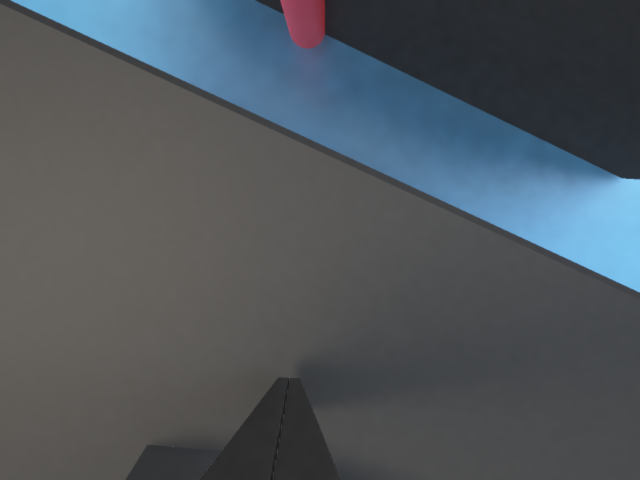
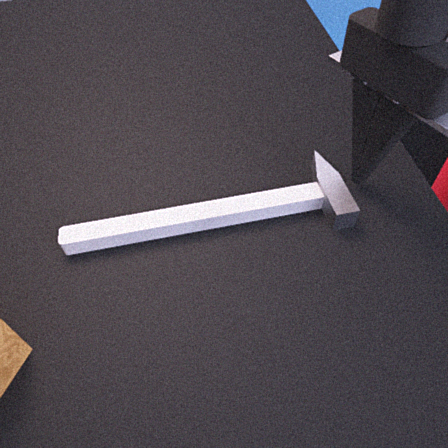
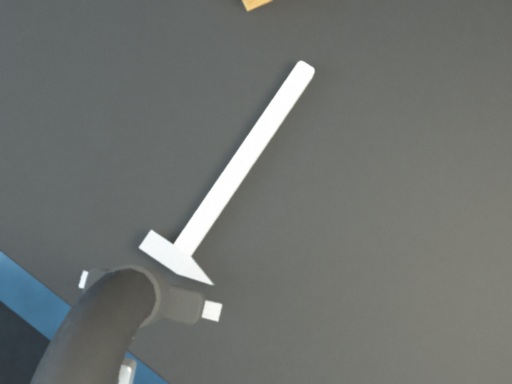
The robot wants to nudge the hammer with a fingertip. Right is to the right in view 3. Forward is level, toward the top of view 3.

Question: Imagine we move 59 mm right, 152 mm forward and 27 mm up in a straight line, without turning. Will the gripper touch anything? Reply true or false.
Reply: true
